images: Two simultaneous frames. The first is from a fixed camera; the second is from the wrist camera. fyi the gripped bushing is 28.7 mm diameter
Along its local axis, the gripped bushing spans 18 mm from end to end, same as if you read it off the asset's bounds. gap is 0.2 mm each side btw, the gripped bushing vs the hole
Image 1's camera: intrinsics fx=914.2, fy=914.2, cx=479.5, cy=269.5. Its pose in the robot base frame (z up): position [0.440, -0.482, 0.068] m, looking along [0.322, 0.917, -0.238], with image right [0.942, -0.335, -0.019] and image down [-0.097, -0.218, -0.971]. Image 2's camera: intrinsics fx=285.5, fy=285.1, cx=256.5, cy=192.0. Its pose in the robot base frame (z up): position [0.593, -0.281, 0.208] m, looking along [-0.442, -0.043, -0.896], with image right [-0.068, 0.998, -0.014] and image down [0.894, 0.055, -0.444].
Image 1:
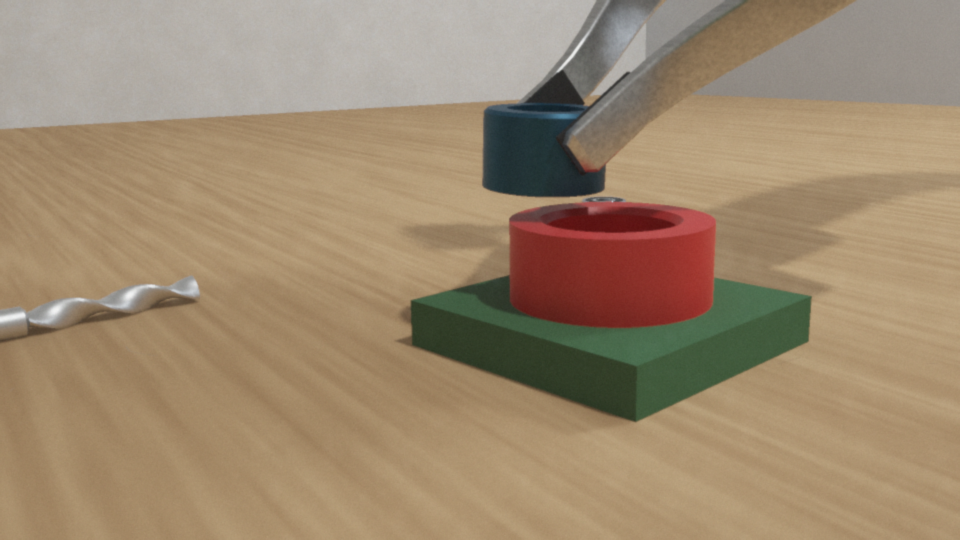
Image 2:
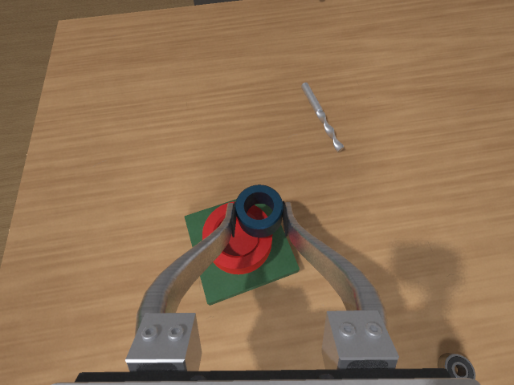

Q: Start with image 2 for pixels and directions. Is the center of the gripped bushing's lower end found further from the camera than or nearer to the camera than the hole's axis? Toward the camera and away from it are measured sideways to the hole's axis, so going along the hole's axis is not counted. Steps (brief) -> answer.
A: Image 2: leading end at [260, 216], hole at [237, 233]
Image 1: leading end at [543, 186], hole at [610, 218]
Let g be the gap along the axis, d the offset away from image 2's camera, and s the offset to the right in image 2
s ≈ 15.9 mm
In image 2 it looks 7.0 mm out along the axis: 0.32 g + 0.94 d - 0.12 s = 7.0
In image 1 it looks 7.5 mm out along the axis: 0.98 g - 0.11 d + 0.14 s = 7.5
Solving: g = 6.2 mm, d = 7.4 mm
Final answer: Further
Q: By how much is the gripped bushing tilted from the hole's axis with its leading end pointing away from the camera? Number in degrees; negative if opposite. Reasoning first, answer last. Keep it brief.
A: Leading end at [260, 216]
10 mm back along its center line: [259, 210]
If it were straight, that would be at [260, 210]
The difference has a component of 0.2 px nearer to the camera
At about 1.5 px/mm, that's 0.2 / 1.5 = 0.1 mm
Its back end leans asin(0.1 / 10) = 1° that way, so its leading end points further from the camera
Final answer: +1
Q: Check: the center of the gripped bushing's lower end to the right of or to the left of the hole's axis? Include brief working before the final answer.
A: Leading end at [260, 216], hole at [237, 233]
Gap along the axis ≈ 6.1 mm
Pushed straight in, it lands at [260, 219]
Its miss has a component of 24.2 px to the right
Scale that way ≈ 1.52 px/mm
Offset = 24.2 / 1.52 = 15.9 mm
Final answer: Right
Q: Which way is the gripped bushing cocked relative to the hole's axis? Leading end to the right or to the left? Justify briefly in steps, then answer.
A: Leading end at [260, 216]
10 mm back along its center line: [259, 210]
If it were straight, that would be at [260, 210]
The difference has a component of 0.7 px to the left
At about 1.62 px/mm, that's 0.7 / 1.62 = 0.4 mm
Its back end leans asin(0.4 / 10) = 2° that way, so its leading end points to the right
Final answer: Right
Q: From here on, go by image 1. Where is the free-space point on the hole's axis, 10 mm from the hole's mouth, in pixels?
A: [611, 174]
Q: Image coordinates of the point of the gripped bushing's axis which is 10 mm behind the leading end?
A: [544, 143]
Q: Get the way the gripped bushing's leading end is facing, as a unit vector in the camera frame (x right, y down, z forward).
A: [-0.02, 0.96, 0.26]
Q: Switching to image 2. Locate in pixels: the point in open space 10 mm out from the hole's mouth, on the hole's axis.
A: [236, 228]
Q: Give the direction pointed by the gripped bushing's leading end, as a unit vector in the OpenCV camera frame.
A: [0.05, 0.42, 0.90]
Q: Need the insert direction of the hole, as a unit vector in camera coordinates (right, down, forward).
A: [0.01, 0.44, 0.90]
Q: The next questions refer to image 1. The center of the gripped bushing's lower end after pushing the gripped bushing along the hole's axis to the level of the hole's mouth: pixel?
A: [543, 212]
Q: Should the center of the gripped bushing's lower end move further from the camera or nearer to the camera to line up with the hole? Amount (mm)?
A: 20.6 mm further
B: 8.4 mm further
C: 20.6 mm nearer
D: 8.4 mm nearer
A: D
